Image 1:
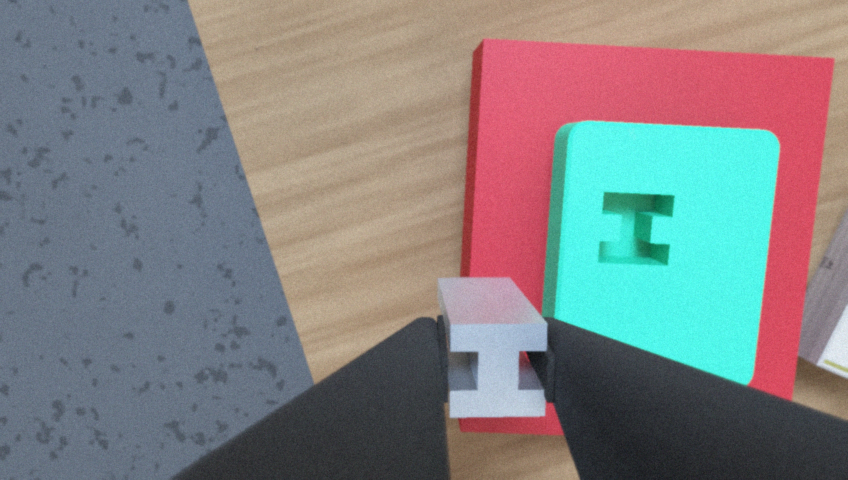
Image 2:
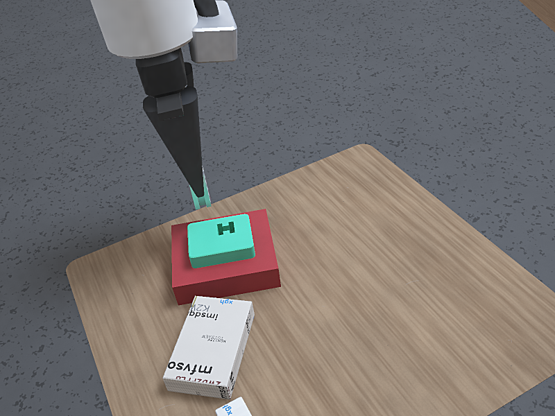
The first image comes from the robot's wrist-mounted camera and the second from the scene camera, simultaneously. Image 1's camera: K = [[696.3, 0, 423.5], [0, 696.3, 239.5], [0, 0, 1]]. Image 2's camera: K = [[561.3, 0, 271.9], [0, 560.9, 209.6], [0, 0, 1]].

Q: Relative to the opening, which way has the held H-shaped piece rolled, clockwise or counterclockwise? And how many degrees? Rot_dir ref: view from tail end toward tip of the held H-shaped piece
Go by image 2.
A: 3 deg counterclockwise
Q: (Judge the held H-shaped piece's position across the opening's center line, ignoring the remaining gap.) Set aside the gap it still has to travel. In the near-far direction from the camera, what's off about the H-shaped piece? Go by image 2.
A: It's too far from the camera.
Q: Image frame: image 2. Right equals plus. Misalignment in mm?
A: -13.3 mm
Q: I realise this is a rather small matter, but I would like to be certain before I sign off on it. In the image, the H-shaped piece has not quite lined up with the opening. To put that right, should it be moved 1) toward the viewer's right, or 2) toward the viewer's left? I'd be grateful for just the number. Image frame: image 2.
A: 1
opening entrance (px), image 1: [636, 229]
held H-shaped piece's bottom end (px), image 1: [473, 312]
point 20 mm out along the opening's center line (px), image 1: [679, 244]
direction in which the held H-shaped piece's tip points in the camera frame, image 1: [-0.03, -0.14, 0.99]
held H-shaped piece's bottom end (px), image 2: [202, 203]
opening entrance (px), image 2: [225, 228]
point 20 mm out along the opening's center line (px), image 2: [221, 209]
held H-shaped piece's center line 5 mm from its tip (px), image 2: [201, 198]
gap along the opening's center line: 4.9 mm
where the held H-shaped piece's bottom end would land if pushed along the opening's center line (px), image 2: [203, 207]
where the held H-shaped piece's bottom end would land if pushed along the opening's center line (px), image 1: [470, 306]
